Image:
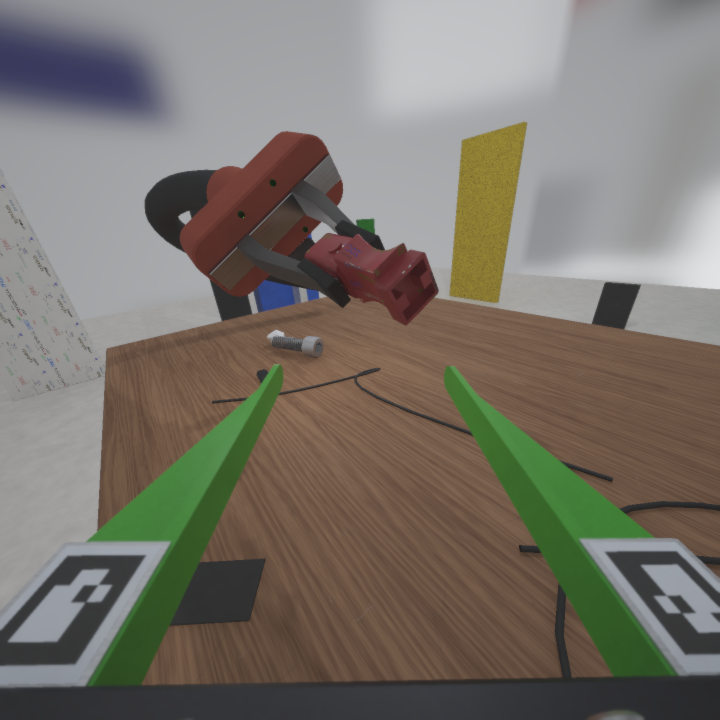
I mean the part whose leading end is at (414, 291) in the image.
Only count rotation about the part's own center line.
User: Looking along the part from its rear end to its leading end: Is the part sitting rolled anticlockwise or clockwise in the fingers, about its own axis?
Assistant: Anticlockwise

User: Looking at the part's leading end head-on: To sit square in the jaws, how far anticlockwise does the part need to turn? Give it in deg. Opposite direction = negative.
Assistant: 3
